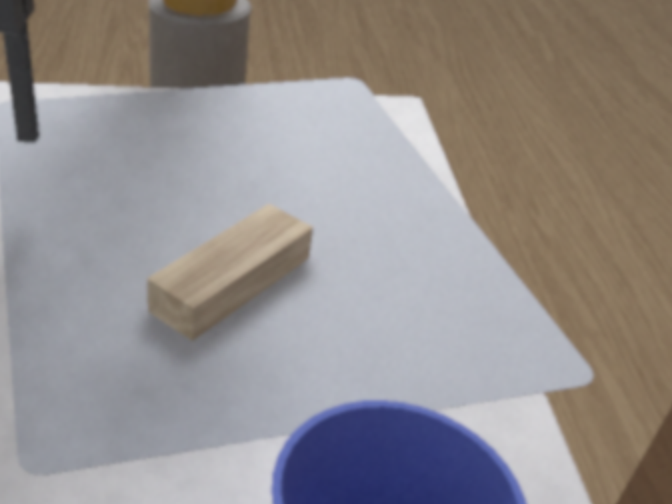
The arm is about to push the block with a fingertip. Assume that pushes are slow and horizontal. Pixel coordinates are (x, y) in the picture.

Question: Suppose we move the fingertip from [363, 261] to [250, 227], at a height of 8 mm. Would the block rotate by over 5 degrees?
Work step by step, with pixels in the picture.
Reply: In the picture, it goes mostly left.
The center of mass is at [233, 267]. Projected to the push's height, it's at [232, 272].
The push's line passes above the center of mass.
Pushing left, above the center of mass, turns it counterclockwise.
Answer: Yes.
